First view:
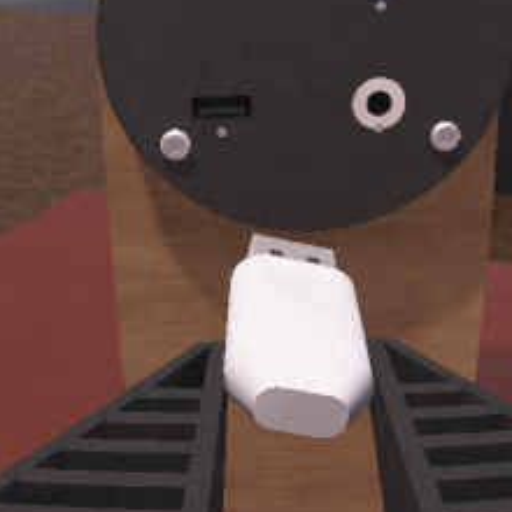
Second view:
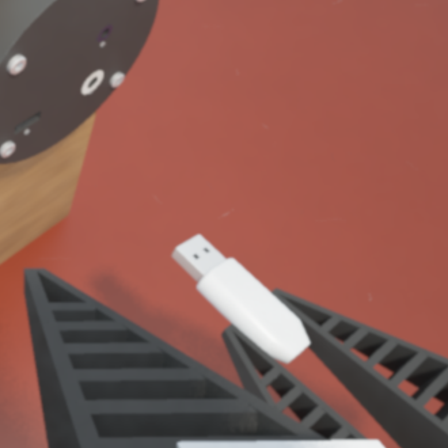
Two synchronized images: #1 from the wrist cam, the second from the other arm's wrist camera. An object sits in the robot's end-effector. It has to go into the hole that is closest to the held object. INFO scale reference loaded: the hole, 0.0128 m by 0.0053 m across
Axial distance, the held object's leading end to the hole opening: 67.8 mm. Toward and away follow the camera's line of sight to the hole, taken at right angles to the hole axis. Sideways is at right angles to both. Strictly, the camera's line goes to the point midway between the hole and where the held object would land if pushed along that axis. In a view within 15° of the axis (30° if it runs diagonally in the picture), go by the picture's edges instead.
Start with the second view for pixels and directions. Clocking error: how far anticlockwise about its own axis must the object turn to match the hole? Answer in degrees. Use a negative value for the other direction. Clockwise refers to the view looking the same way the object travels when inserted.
14
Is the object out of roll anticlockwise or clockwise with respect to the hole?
Clockwise
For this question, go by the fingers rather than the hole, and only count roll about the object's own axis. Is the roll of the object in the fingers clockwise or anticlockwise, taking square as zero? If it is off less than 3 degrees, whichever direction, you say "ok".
Clockwise
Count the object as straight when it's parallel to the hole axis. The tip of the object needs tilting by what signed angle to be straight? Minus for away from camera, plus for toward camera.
+5°
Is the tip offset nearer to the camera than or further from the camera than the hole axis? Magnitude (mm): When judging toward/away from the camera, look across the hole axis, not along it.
Further, 5.9 mm
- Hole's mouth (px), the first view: (221, 108)
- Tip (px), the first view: (290, 255)
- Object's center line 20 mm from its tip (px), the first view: (294, 316)
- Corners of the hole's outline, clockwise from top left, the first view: (191, 97), (251, 95), (251, 119), (192, 120)
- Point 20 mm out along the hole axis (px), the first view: (223, 139)
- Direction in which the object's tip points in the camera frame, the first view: [0.01, -0.22, 0.97]
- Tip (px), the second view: (185, 244)
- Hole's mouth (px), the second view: (27, 122)
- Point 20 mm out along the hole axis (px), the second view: (64, 158)
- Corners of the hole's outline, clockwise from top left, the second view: (15, 126), (41, 110), (39, 119), (14, 135)
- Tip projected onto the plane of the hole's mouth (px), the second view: (44, 114)
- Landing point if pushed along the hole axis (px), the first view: (263, 114)
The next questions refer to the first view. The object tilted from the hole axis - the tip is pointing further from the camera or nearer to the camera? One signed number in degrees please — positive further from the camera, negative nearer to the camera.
4
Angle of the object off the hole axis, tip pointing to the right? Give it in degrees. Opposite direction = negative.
3
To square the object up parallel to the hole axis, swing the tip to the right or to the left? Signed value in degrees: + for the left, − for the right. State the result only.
3
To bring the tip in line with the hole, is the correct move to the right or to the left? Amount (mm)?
Left, 8.6 mm
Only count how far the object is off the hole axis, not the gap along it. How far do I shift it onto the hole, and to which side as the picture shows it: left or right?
8.6 mm to the left
